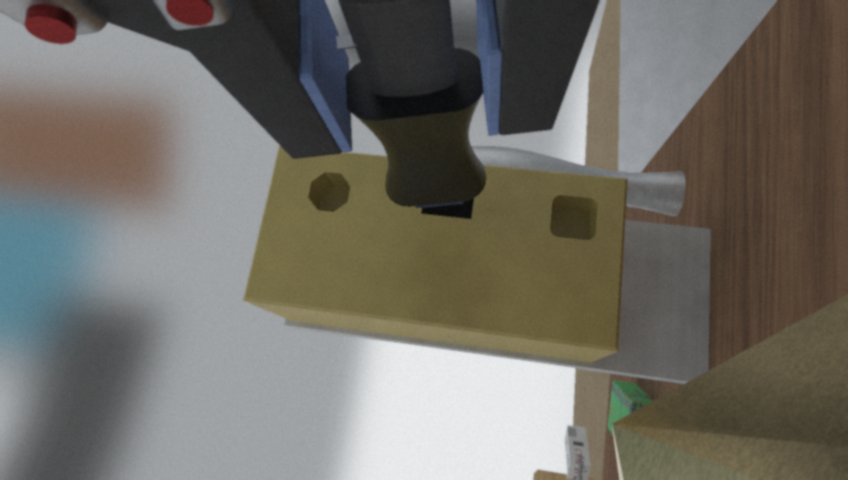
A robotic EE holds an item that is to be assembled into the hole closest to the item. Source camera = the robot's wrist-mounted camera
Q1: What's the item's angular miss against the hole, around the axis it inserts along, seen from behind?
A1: 13 degrees counterclockwise
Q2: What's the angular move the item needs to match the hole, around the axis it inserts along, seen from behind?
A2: 13 degrees clockwise
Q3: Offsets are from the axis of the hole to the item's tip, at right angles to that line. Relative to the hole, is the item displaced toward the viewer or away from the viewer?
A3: Toward the viewer
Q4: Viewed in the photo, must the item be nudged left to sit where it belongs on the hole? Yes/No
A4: No
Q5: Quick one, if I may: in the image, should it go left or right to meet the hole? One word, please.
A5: right
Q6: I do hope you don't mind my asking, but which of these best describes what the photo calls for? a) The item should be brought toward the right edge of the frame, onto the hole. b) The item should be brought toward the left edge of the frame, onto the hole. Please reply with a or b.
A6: a
